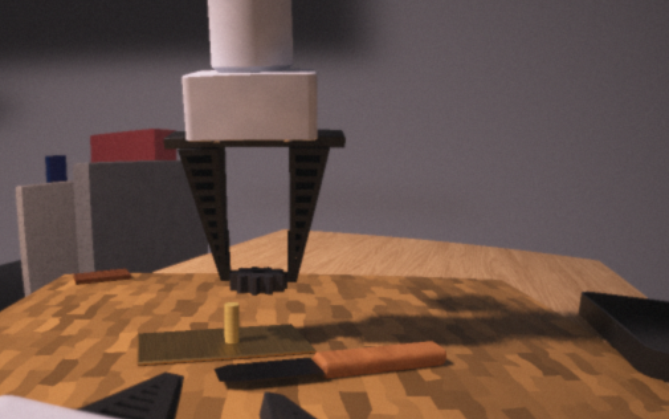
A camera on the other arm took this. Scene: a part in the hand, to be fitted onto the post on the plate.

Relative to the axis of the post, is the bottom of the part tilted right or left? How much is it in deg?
0°
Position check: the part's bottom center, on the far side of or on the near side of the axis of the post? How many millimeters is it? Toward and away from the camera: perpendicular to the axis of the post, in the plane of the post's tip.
Can't tell exactly from this view: somewhere between 4.0 mm to the near side and 9.0 mm to the far side. A closer look or another angle would help.
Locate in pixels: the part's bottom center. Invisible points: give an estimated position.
[258, 288]
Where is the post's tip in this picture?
[231, 304]
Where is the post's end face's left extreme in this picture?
[224, 304]
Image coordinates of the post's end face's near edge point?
[231, 306]
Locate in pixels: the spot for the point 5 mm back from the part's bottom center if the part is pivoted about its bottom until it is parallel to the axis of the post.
[258, 279]
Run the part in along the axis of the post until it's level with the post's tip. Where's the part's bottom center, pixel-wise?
[258, 301]
